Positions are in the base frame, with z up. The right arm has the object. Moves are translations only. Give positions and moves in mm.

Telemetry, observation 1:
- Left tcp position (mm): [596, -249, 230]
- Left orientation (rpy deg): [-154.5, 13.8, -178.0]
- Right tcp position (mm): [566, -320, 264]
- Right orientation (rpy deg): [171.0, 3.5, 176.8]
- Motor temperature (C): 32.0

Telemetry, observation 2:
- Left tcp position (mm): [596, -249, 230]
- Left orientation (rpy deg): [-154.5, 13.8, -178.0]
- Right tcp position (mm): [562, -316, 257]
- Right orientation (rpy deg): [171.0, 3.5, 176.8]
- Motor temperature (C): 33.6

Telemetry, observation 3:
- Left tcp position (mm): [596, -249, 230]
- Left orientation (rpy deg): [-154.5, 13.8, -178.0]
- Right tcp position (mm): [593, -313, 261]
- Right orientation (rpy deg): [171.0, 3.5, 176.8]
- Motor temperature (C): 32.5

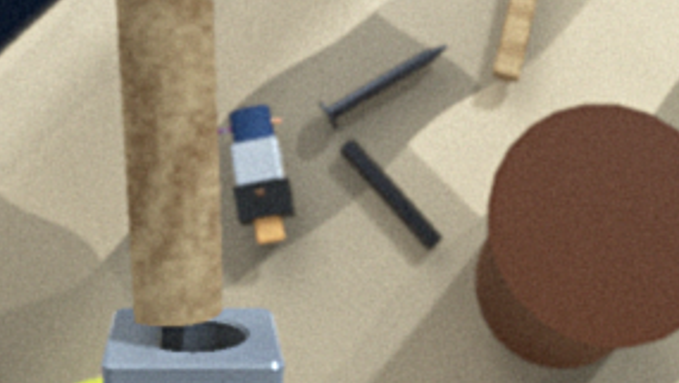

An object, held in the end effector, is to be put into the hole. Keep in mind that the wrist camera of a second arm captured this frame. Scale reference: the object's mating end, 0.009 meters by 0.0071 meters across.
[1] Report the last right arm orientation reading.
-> [171.0, 3.5, 176.8]
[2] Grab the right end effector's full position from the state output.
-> [593, -313, 261]
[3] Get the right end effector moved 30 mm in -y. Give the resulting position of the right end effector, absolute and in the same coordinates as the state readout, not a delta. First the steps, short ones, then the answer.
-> Now at [593, -313, 261]
Move by [0, -30, 0]
x: 593 + 0 = 593
y: -313 - 30 = -343
z: 261 + 0 = 261
=> [593, -343, 261]
